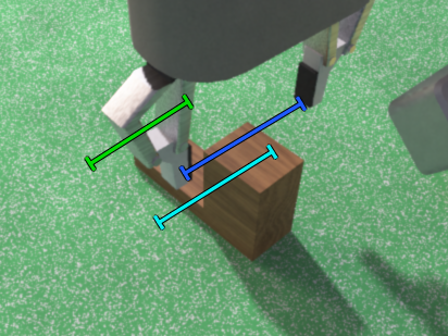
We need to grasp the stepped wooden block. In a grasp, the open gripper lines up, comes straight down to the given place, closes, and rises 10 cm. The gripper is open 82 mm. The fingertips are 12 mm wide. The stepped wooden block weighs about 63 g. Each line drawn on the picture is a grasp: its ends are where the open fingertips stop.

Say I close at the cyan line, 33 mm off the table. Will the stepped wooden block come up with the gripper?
Yes
